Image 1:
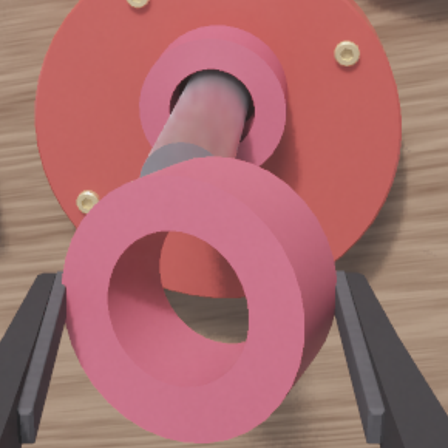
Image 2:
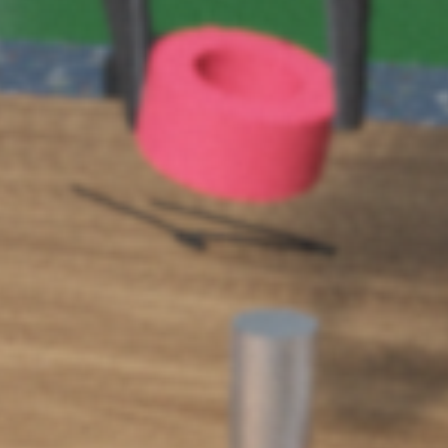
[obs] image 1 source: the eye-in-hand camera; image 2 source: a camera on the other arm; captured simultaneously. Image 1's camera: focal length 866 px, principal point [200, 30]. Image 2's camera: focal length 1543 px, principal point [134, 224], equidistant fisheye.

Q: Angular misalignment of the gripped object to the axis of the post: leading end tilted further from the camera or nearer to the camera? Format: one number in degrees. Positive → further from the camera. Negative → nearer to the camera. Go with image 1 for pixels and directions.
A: 5
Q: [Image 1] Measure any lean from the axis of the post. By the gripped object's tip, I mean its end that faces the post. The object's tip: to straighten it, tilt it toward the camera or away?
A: Toward, by 5°.
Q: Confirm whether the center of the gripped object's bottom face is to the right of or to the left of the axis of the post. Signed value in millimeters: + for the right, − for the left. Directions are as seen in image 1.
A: 9.9
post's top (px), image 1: [182, 184]
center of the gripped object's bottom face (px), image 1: [221, 274]
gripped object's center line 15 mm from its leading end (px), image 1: [176, 307]
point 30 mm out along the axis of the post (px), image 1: [151, 263]
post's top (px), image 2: [274, 322]
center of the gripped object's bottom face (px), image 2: [230, 150]
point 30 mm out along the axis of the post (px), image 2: [280, 158]
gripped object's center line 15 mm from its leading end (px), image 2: [247, 75]
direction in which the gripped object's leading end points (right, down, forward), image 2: [-0.17, 0.83, 0.53]
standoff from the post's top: 30.0 mm
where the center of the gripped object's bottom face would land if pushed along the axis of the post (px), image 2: [226, 312]
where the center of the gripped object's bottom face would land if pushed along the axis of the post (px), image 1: [239, 192]
